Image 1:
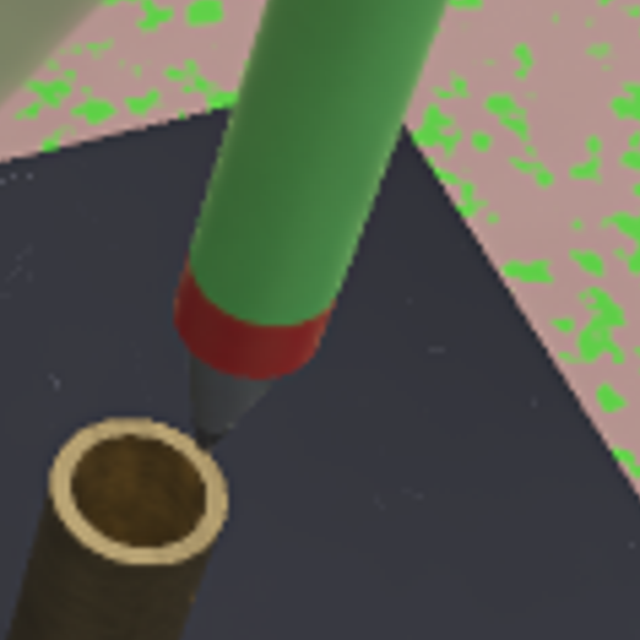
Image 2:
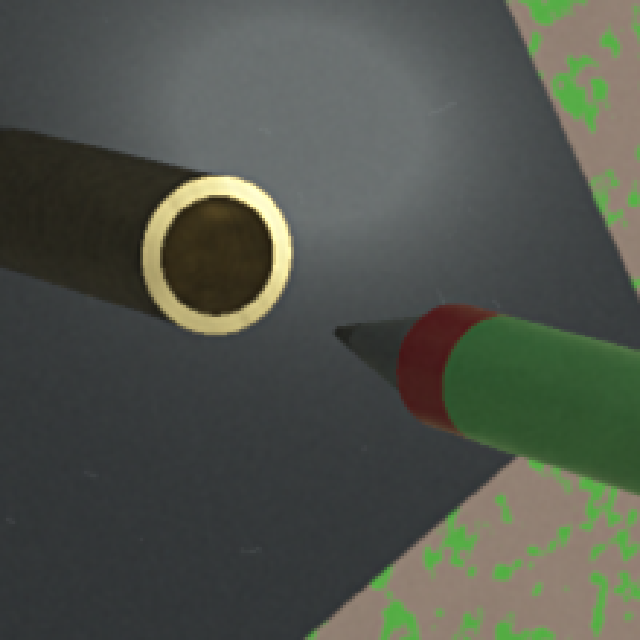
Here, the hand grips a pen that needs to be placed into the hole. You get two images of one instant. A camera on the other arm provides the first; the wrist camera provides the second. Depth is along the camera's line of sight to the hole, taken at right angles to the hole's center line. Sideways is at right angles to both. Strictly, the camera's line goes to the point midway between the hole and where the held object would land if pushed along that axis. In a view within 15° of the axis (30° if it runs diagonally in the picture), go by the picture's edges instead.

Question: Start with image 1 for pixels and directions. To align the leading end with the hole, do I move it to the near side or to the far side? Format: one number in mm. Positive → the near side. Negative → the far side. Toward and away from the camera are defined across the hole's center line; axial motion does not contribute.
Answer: -4.3
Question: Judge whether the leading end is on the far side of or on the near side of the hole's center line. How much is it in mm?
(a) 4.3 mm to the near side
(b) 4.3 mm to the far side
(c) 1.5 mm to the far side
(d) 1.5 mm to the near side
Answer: a
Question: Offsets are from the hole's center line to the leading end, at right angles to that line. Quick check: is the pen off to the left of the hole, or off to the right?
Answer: It's off to the right.
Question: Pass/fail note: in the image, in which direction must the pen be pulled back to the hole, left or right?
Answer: Left
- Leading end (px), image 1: (203, 446)
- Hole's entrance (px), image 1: (138, 491)
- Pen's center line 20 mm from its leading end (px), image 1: (257, 288)
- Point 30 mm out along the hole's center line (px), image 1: (210, 265)
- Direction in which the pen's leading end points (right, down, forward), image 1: [-0.03, 0.57, 0.82]
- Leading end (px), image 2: (338, 332)
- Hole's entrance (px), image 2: (218, 256)
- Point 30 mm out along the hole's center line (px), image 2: (416, 311)
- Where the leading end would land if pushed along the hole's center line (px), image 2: (250, 305)
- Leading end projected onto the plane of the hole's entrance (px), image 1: (169, 546)
